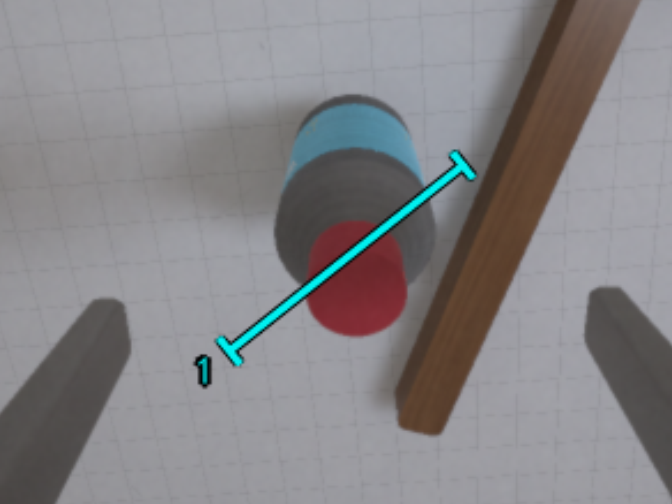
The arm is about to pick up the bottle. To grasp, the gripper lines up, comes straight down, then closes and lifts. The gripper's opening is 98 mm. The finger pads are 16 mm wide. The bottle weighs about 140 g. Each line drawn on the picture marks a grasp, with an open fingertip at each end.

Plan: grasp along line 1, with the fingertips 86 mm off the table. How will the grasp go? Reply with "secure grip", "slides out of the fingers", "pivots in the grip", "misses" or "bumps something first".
secure grip
